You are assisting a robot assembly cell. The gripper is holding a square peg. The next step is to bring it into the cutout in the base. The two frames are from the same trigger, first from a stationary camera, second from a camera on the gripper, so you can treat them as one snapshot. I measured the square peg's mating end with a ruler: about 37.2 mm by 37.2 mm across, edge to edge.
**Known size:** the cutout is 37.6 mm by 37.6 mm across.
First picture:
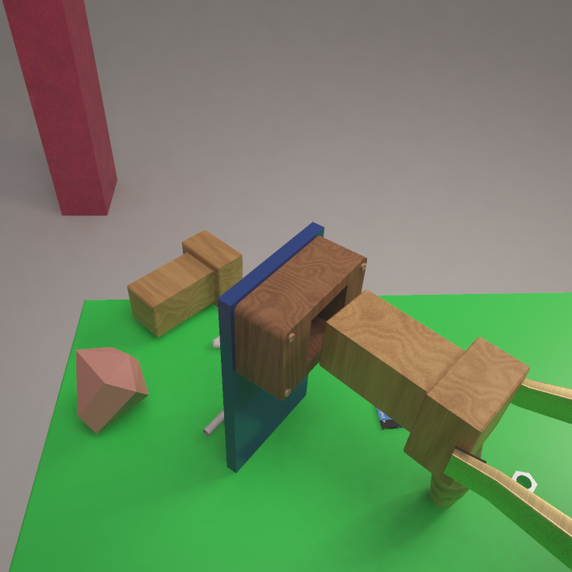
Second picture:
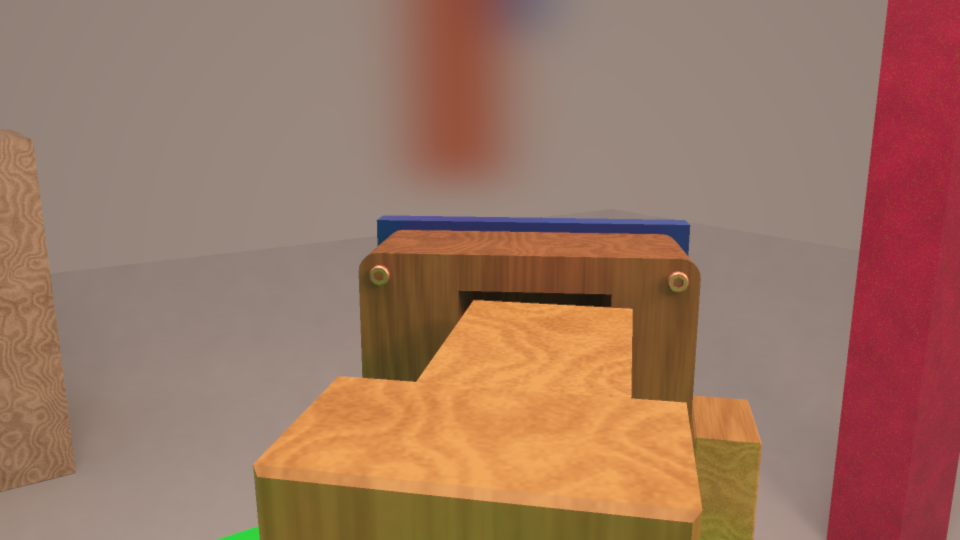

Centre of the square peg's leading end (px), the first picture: [341, 326]
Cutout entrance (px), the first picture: [327, 325]
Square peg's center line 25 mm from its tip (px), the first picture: [376, 350]
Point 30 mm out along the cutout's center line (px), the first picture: [371, 349]
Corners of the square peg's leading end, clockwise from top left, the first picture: [326, 321], [364, 290], [354, 330], [319, 361]
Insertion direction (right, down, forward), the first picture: [-0.80, -0.43, 0.42]
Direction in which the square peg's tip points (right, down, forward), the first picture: [-0.73, -0.50, 0.45]
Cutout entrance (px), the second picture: [533, 365]
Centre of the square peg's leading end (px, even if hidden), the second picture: [550, 376]
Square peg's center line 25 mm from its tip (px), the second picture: [537, 422]
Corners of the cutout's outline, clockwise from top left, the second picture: [458, 290], [611, 294], [606, 437], [459, 431]
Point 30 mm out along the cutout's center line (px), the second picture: [529, 413]
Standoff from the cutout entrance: 7.1 mm
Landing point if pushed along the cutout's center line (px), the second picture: [550, 366]
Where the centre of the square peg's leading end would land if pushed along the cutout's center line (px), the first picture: [331, 321]

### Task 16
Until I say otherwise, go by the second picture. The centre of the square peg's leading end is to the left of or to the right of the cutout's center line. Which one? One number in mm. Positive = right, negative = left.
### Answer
4.4

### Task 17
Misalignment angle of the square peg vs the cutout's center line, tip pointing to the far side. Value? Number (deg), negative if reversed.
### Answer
-2

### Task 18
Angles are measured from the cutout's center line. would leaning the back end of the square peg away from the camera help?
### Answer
no

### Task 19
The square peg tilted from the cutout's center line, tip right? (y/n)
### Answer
Yes

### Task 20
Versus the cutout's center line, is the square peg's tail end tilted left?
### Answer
Yes

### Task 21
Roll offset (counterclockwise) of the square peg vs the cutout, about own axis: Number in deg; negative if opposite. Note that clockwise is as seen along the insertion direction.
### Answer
0
